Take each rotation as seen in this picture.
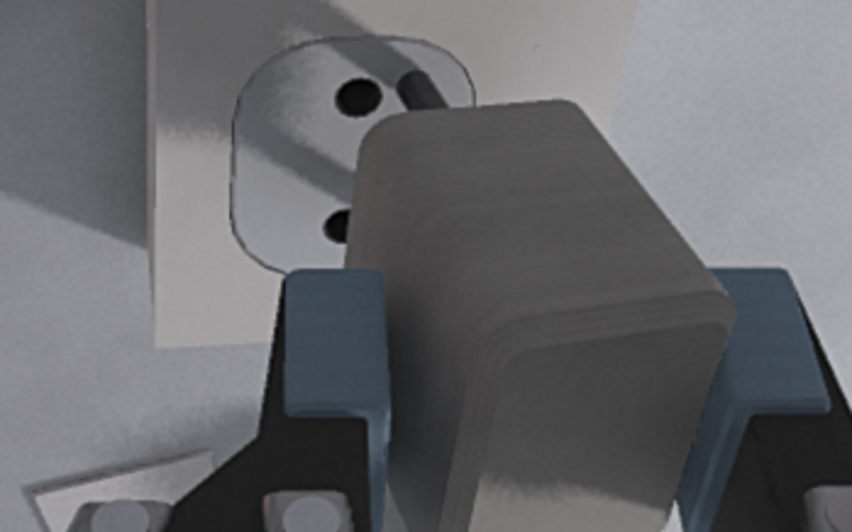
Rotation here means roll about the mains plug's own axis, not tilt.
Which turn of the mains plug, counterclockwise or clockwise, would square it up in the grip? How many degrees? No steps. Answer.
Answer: counterclockwise, 5 deg

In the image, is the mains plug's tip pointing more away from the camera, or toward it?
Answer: away
